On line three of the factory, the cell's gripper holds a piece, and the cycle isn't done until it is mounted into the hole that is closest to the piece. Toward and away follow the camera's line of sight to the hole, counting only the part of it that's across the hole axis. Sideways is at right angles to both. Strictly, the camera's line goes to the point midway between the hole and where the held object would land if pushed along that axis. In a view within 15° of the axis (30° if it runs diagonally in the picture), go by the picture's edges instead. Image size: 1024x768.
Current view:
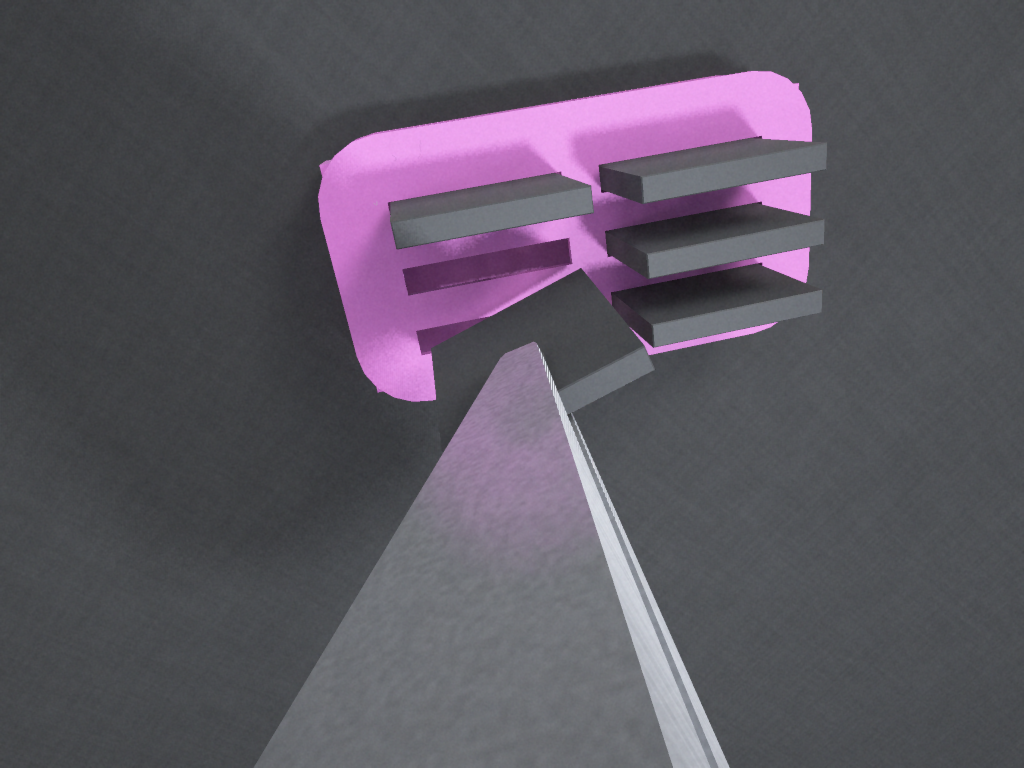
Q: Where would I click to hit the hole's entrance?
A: (499,327)
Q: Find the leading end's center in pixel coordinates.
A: (510,317)
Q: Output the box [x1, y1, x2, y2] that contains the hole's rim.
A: [416, 299, 579, 355]
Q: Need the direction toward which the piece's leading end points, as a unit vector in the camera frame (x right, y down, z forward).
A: [-0.15, -0.45, 0.88]
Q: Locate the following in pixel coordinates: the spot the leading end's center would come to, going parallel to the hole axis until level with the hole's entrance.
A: (504,307)
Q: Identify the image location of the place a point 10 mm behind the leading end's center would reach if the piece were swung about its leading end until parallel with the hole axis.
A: (519,333)
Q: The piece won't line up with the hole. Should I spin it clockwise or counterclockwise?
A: Spin it 19° clockwise.
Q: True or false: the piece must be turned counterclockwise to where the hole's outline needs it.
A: False
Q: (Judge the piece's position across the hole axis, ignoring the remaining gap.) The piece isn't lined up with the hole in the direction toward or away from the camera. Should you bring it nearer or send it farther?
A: Farther
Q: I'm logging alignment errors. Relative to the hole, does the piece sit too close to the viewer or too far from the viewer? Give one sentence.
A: It sits too close to the viewer.
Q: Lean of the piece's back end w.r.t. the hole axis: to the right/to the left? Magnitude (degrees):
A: left, 3°
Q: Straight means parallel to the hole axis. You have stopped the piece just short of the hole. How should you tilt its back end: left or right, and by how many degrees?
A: Right, 3°
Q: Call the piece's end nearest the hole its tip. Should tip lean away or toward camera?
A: away
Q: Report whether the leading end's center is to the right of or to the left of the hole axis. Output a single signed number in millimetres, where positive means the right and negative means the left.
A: 2.7
